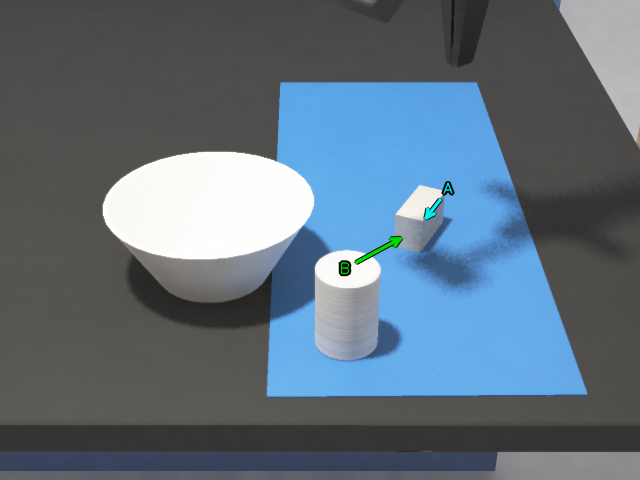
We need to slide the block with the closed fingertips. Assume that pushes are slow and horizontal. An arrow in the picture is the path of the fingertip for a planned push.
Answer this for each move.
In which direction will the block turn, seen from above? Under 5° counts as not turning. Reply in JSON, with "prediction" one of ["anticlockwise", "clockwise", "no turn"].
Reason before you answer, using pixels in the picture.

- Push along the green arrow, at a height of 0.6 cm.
Center of mass: [419, 218]
Path: [356, 262] to [400, 238]
The line of the push goes through the center of mass.
That leaves almost no lever to turn it.
Answer: {"prediction": "no turn"}
